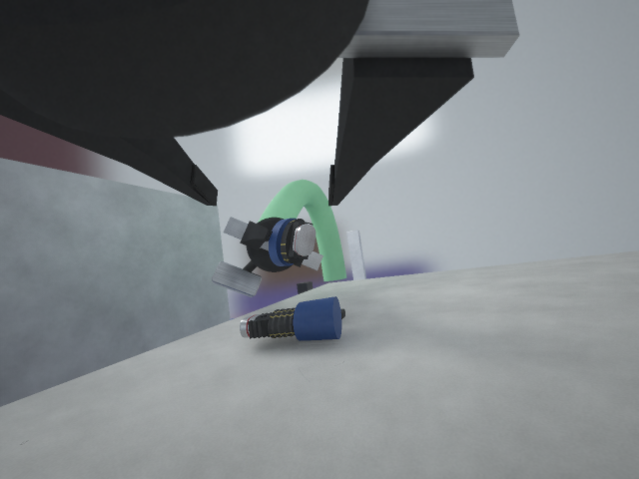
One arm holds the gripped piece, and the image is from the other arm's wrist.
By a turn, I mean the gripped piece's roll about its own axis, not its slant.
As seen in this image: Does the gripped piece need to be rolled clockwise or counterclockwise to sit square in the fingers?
Clockwise
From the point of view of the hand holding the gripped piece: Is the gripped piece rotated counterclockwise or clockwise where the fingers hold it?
Clockwise
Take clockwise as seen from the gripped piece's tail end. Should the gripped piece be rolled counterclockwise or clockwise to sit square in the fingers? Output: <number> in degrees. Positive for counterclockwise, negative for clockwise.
13.5
